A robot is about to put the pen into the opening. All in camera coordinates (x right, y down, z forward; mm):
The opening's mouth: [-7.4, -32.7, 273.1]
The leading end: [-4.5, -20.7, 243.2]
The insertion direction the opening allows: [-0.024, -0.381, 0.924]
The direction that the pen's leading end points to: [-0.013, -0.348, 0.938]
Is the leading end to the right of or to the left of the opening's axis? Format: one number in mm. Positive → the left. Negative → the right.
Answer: -2.1
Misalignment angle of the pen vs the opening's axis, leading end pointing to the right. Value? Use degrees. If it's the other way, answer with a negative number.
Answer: +0.6
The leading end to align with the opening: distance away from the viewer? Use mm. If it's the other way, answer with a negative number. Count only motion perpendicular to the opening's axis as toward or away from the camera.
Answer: +0.3
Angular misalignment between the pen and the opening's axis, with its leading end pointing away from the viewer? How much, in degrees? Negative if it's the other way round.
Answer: +2.0
